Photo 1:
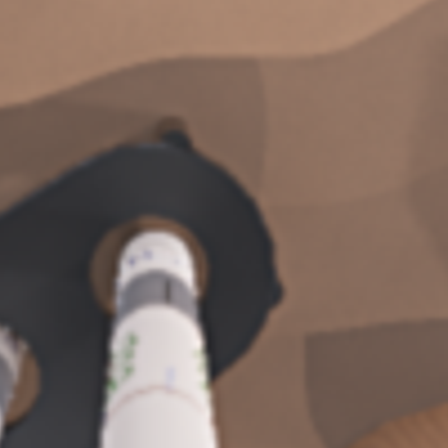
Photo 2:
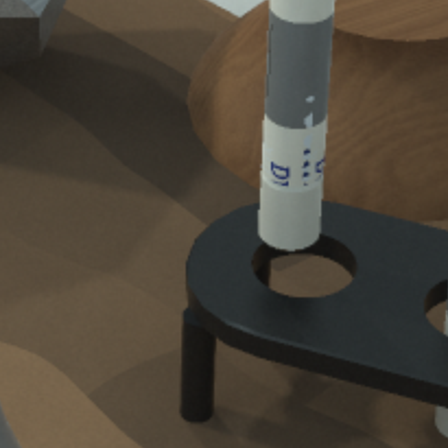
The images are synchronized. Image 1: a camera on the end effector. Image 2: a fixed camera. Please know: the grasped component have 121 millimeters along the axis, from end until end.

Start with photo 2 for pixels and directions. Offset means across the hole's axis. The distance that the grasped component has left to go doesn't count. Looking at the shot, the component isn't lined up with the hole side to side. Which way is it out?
Left
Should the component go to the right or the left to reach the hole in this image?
The right
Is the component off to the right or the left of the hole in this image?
The left
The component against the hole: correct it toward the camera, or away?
away
